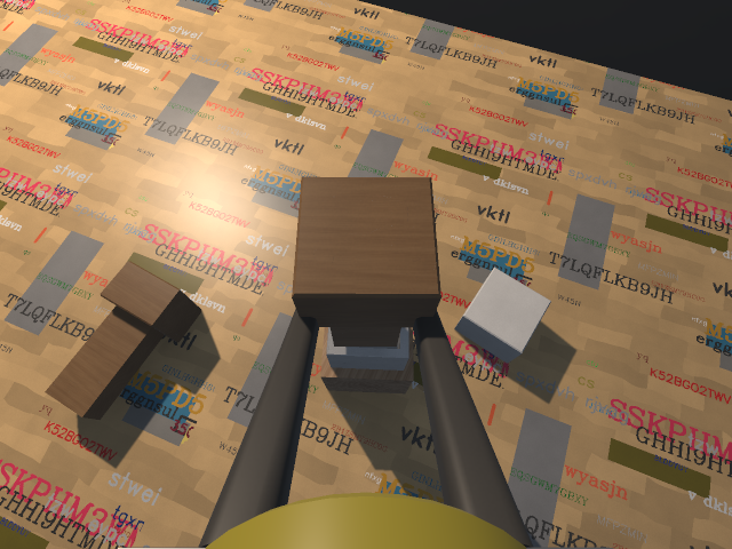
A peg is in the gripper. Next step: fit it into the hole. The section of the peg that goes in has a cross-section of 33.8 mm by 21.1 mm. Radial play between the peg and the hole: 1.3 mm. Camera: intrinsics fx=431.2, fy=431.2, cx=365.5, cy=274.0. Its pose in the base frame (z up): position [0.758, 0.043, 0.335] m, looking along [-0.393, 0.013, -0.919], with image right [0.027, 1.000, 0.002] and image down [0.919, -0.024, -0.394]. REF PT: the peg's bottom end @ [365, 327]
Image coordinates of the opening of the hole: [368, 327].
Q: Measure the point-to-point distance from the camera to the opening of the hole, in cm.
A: 24.9 cm

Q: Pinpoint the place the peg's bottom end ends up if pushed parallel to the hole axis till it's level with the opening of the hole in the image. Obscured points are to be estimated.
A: [365, 332]

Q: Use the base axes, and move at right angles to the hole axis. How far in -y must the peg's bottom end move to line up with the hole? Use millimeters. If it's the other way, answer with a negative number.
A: -2

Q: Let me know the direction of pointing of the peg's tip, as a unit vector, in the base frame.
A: [0.04, 0.00, -1.00]

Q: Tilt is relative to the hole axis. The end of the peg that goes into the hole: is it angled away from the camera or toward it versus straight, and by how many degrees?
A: Toward the camera, 2.3°

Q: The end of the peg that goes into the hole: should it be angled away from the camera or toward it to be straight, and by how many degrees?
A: Away from the camera, 2.3°

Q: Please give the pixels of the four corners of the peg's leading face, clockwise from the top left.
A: [335, 309], [395, 310], [396, 346], [334, 346]

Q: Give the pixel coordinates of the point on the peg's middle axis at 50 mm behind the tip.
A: [365, 292]

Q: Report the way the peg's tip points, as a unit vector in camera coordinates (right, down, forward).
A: [0.00, 0.43, 0.90]

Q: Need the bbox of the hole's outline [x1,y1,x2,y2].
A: [335, 306, 400, 349]

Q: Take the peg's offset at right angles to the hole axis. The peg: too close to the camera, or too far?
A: Too close

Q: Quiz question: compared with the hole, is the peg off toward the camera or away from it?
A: Toward it

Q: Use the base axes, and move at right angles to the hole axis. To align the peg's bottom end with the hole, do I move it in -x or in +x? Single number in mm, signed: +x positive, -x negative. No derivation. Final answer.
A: -3

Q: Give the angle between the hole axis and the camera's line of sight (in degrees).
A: 16.2 degrees

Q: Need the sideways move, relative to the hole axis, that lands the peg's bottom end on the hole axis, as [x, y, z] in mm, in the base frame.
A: [-2.9, 1.9, 0.0]

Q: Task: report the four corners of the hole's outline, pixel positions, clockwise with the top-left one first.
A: [338, 306], [400, 308], [400, 349], [335, 346]

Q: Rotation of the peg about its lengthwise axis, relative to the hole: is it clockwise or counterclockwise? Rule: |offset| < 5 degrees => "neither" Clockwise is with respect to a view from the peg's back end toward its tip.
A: neither

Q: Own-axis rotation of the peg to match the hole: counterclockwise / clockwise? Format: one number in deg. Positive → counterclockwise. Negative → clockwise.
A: -2.4
